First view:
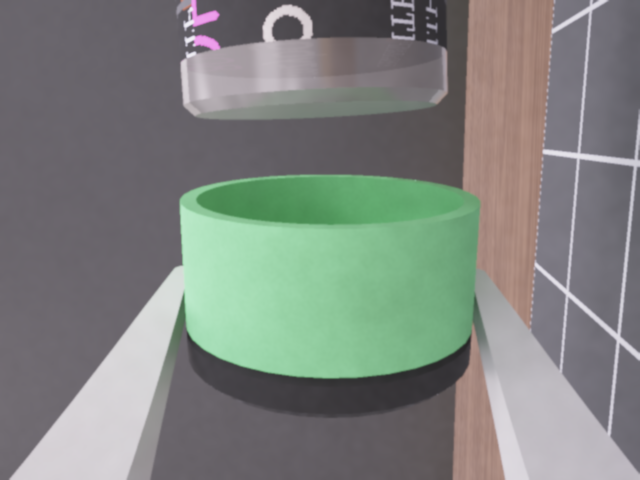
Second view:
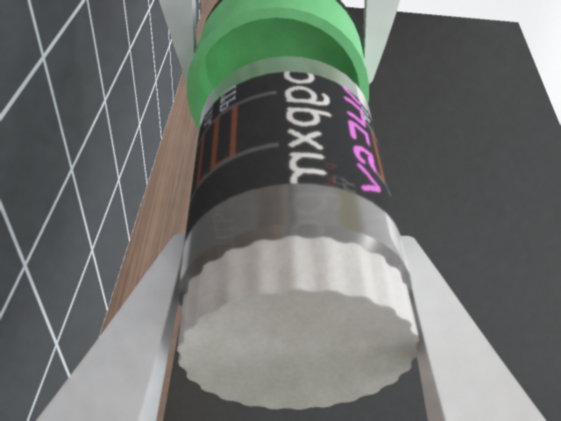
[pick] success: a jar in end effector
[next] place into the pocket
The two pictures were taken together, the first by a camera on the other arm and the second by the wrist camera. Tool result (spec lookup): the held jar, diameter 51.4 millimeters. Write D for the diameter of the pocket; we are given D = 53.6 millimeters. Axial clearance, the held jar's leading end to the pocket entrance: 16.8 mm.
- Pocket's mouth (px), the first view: (329, 195)
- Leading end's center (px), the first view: (315, 111)
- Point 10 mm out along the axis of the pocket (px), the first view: (329, 146)
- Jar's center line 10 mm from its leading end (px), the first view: (313, 60)
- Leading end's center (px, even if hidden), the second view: (285, 128)
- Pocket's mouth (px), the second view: (277, 98)
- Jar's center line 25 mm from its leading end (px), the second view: (288, 185)
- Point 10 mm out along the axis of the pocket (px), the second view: (276, 114)
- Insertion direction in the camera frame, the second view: [0.03, -0.64, 0.77]
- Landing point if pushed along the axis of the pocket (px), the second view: (286, 101)
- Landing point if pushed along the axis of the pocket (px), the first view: (315, 194)

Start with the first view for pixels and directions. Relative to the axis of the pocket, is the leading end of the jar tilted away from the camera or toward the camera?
Toward

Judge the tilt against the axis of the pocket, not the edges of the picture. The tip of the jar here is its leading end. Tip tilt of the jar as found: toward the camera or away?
As found, the tip is tilted 6° toward the camera.

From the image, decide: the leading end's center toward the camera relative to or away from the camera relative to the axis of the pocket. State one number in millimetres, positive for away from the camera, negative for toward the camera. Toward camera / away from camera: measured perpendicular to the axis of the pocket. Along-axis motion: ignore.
+1.0

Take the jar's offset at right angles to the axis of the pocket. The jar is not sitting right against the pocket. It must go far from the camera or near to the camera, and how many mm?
Near to the camera, by 1.0 mm.

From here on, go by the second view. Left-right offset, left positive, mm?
-2.9 mm

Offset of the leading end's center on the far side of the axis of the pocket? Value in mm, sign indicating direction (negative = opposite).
+0.8
